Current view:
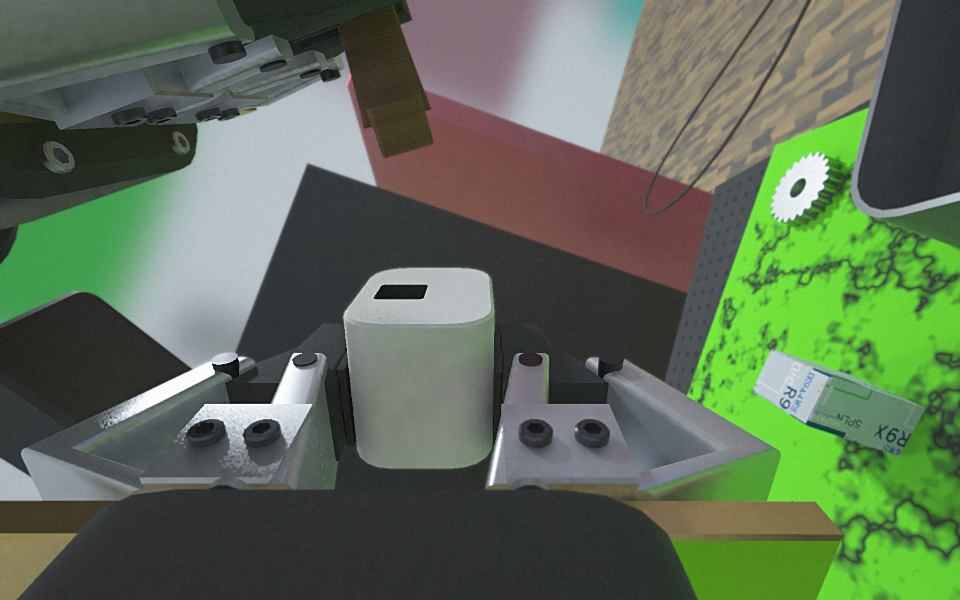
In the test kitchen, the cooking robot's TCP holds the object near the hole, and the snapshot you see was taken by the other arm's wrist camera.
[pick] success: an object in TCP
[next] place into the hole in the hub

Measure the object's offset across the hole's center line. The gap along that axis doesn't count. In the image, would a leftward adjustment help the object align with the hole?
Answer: Yes
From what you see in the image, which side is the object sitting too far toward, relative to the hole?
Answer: The right
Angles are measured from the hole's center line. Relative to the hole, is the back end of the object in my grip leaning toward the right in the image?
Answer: No
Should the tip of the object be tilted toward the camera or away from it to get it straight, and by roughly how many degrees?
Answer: Toward the camera, 2°
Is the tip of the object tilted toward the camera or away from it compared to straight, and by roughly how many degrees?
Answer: Away from the camera, 2°
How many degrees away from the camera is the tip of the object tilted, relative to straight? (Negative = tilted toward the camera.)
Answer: 2°
